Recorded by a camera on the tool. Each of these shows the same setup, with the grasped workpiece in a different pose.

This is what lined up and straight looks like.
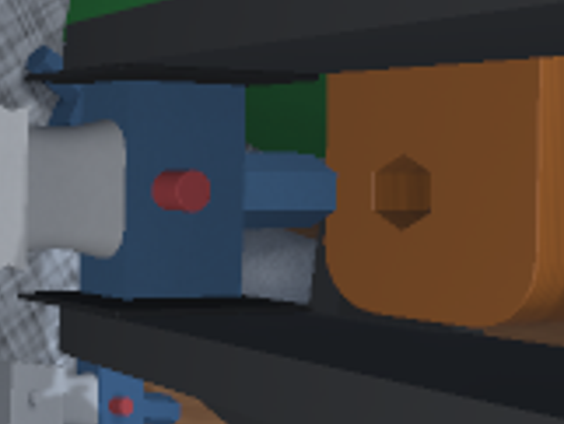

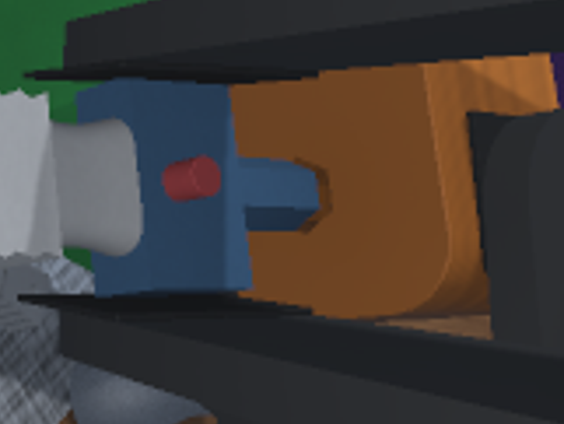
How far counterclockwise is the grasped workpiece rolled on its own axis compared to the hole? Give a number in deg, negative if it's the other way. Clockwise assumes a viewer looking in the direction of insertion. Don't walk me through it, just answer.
0

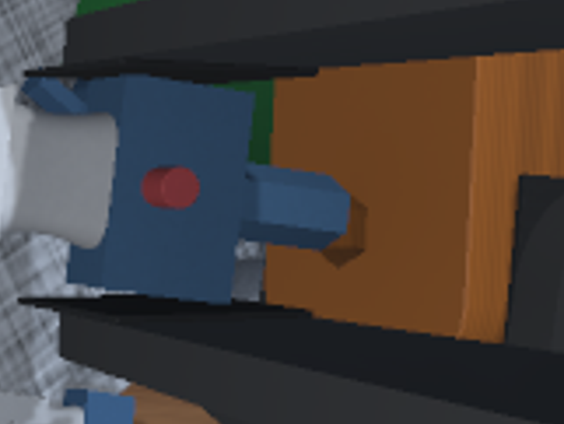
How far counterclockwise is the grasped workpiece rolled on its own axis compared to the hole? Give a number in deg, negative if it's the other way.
0
